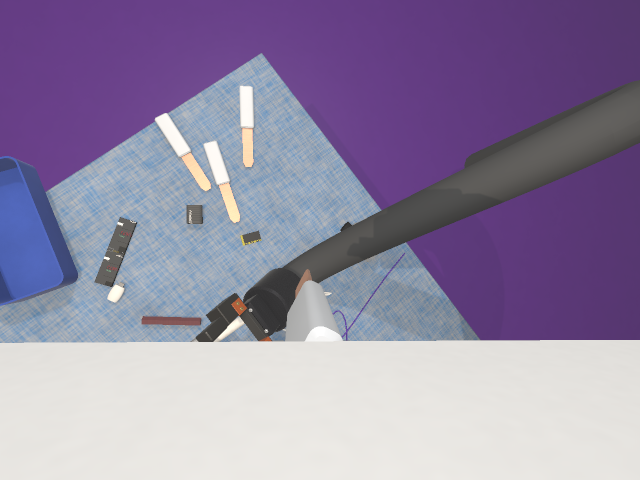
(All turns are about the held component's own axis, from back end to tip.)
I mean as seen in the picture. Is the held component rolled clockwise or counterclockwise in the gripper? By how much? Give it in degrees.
28° clockwise
